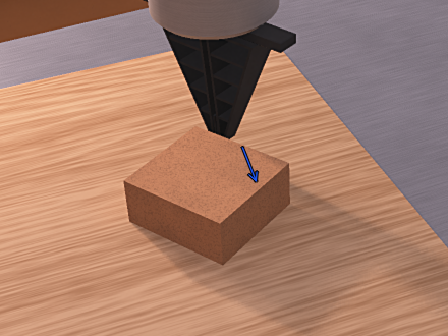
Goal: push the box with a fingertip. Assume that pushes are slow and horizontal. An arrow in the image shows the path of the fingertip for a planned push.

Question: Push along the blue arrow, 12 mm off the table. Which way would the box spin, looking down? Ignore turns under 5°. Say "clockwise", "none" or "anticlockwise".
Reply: clockwise
